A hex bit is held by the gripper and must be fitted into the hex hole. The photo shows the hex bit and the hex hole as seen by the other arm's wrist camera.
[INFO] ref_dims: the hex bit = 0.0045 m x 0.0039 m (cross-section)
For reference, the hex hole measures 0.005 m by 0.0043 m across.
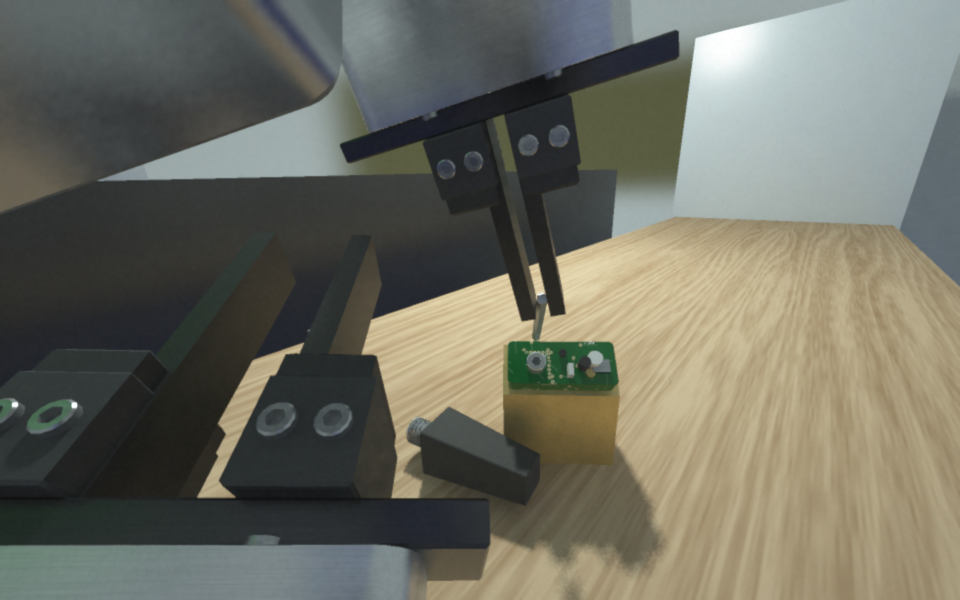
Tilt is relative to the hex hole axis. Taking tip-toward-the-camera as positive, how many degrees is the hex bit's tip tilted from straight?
-9 degrees

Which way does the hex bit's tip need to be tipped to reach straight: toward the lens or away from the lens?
Toward the lens, by 9°.

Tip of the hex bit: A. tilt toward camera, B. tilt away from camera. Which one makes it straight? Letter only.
A

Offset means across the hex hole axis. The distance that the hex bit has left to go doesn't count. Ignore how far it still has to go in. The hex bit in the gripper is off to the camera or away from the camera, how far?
Away from the camera, 10.0 mm.

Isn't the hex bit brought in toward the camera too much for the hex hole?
No

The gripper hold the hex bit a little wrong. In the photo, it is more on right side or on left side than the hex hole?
Left side
